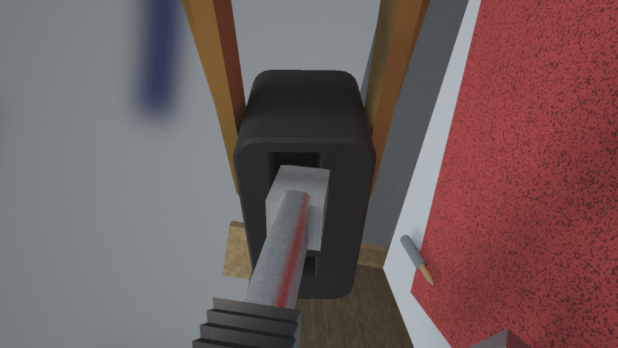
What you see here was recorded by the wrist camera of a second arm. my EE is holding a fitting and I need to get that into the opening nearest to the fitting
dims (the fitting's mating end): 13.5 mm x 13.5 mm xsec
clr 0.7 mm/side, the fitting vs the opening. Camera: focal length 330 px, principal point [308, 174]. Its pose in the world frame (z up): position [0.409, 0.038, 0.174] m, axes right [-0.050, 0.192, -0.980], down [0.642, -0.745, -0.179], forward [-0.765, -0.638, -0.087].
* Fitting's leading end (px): [306, 182]
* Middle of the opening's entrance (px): [295, 173]
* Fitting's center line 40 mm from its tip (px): [275, 294]
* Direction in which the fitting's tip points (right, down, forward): [0.14, -0.51, 0.85]
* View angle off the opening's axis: 41°
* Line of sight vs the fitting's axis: 33°
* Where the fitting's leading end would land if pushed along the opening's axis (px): [306, 172]
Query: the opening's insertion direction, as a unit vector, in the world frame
[-1.00, 0.00, 0.06]
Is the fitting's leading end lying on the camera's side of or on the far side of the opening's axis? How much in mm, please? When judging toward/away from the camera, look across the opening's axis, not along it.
0 mm
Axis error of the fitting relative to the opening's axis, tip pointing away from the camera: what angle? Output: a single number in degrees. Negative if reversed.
+10
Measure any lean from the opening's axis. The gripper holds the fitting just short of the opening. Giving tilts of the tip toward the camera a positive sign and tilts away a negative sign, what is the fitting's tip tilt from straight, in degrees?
-10°
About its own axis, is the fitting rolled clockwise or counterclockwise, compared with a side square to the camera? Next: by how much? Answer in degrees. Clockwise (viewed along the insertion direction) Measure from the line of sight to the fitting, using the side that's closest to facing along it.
Counterclockwise, 11°
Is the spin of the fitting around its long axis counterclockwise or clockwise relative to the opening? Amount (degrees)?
Clockwise, 1°
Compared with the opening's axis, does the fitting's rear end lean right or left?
Left
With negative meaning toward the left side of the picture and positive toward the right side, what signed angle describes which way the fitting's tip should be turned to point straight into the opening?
-9°
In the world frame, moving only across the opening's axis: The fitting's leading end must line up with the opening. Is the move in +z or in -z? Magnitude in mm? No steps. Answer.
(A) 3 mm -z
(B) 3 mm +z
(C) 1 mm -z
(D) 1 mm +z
B
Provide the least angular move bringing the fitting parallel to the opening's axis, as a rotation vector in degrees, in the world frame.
[0, 10, -8]
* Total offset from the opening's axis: 3 mm
